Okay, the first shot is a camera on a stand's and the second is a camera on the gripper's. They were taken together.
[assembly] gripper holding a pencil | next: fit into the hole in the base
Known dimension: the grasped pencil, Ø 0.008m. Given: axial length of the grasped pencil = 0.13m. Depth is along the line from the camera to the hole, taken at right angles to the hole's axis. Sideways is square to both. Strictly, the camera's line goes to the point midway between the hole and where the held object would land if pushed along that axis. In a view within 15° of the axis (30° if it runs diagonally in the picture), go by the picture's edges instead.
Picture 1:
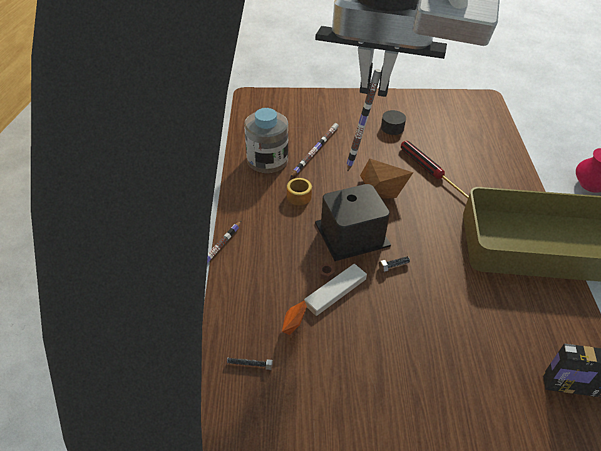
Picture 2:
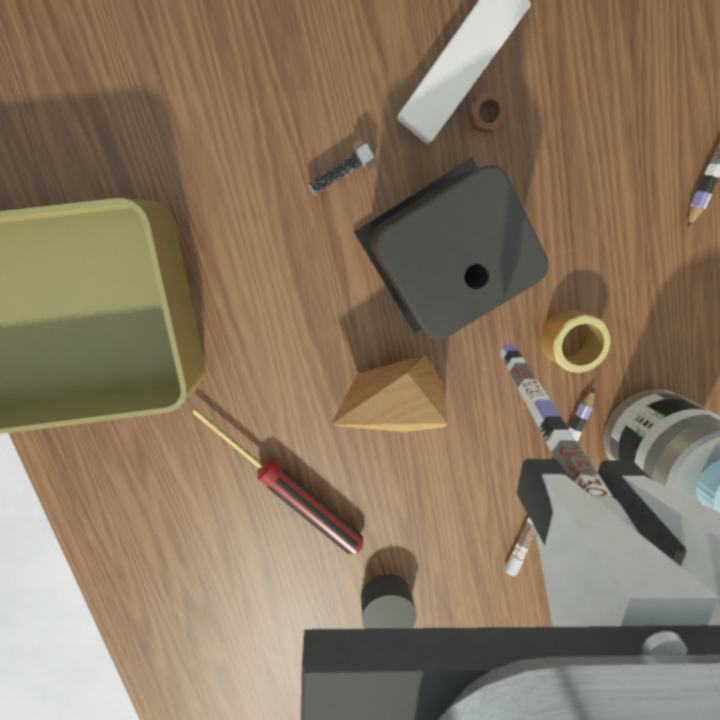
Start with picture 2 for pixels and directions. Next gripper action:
Swing the pencil's back end 7 degrees up in the image and 6 degrees farther from the camera, pivoting on its leading end. Move the pencil 19.4 mm up in the image and 22.6 mm closer to the camera. Then slide it straight in.
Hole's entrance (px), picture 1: (351, 198)
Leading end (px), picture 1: (347, 171)
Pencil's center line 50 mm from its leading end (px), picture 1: (358, 136)
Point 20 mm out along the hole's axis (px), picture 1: (353, 185)
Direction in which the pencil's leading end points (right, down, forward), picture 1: [-0.17, 0.69, 0.70]
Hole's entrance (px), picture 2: (476, 276)
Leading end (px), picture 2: (504, 345)
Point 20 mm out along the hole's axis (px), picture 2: (490, 282)
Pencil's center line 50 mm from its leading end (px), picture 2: (530, 389)
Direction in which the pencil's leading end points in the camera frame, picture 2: [0.08, -0.33, 0.94]
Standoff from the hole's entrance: 14.5 mm
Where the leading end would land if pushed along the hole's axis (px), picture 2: (494, 337)
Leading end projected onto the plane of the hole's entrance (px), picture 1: (346, 180)
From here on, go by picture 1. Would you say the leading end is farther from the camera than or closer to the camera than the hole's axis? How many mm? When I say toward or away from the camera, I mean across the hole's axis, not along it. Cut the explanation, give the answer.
Farther, 28.7 mm
